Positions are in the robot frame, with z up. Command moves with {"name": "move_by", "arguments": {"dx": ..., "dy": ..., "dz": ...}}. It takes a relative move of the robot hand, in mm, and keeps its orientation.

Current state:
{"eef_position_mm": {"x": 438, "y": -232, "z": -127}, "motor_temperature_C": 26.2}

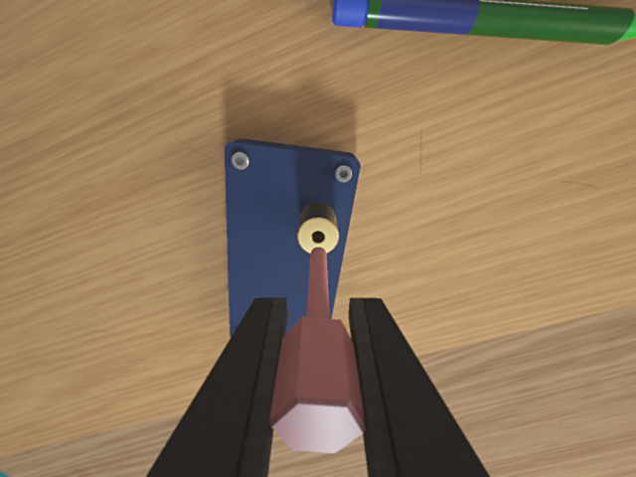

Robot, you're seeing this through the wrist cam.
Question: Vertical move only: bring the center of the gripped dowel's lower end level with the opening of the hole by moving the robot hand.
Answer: {"name": "move_by", "arguments": {"dx": 0, "dy": 0, "dz": -16}}
